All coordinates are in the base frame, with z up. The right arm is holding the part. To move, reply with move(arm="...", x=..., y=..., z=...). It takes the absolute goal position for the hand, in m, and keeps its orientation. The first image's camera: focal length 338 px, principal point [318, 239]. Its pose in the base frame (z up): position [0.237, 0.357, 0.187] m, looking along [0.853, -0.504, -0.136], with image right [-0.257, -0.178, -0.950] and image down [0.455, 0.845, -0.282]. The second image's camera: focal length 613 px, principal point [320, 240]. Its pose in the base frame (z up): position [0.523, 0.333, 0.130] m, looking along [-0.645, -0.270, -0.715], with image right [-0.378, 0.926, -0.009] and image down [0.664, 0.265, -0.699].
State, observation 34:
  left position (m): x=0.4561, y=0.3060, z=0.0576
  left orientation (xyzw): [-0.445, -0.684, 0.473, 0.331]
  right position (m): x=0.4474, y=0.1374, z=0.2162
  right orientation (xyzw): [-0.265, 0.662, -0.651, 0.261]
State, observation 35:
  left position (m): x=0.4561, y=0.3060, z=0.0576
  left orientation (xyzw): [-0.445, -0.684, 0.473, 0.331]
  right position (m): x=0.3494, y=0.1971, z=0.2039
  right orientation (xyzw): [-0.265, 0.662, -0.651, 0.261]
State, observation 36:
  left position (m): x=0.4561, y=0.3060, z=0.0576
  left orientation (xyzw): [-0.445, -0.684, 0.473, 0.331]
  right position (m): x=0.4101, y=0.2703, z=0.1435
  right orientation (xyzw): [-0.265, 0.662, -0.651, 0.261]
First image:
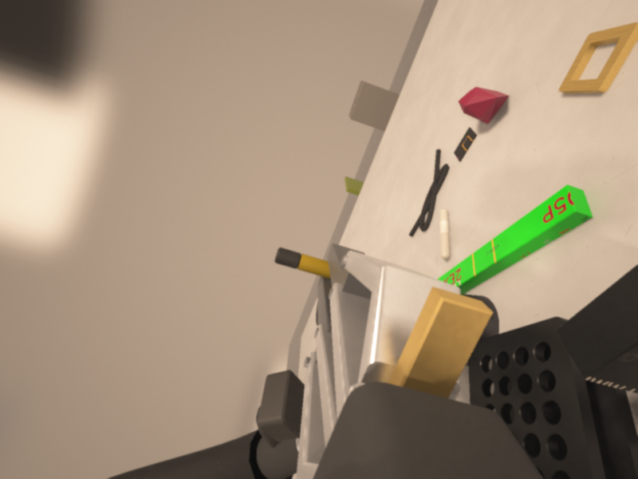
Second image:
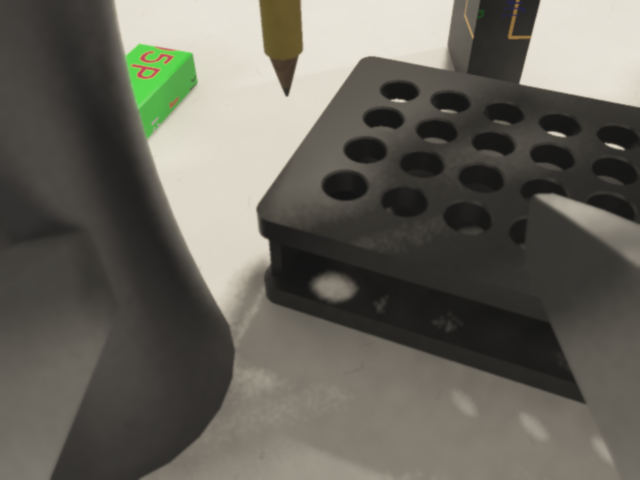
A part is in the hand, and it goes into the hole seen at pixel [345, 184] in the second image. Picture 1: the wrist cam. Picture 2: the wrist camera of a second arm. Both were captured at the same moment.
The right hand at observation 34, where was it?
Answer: x=0.4474, y=0.1374, z=0.2162
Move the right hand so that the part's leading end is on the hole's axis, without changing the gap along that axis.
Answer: move(arm="right", x=0.4283, y=0.2926, z=0.1435)
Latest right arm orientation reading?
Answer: [-0.265, 0.662, -0.651, 0.261]
